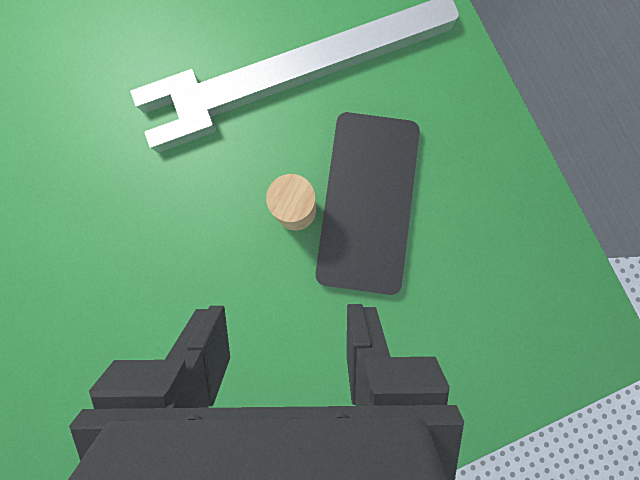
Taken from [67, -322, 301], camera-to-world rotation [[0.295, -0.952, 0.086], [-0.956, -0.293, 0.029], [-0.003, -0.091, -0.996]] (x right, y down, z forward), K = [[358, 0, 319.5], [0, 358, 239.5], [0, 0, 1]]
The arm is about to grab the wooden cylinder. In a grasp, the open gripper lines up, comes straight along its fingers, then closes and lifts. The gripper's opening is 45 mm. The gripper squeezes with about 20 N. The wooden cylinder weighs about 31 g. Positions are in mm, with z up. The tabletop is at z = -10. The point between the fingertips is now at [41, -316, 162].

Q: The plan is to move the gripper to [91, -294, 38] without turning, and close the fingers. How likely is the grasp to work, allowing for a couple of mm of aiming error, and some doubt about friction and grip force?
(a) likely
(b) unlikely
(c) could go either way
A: b

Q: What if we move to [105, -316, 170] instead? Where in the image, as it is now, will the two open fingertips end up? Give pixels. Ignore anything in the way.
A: [276, 169] and [397, 168]

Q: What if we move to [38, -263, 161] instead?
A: [94, 300] and [211, 298]

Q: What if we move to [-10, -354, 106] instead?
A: [294, 432] and [380, 432]

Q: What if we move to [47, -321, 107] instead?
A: [267, 307] and [351, 306]

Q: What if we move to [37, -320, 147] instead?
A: [244, 338] and [350, 337]

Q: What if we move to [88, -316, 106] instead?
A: [281, 233] and [363, 232]

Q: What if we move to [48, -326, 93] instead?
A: [279, 306] and [358, 305]

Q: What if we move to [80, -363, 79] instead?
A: [355, 271] and [428, 270]
